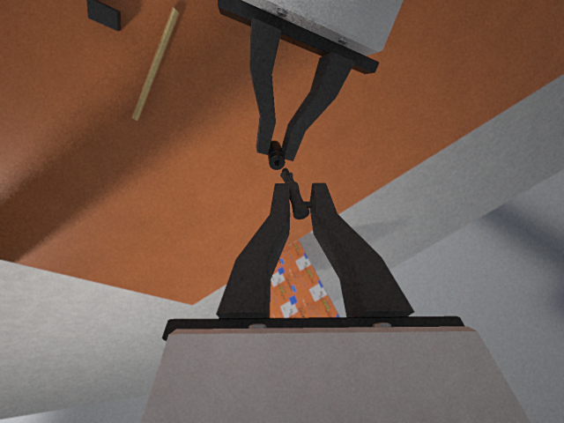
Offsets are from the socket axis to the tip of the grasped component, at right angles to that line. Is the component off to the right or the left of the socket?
It's off to the right.
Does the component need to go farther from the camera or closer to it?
Closer to the camera, by 1.4 mm.
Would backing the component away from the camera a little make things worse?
Yes
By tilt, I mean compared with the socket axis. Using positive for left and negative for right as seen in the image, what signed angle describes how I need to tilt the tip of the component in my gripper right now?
-4°
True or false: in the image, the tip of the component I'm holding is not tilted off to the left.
False
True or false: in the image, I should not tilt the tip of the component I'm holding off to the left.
True
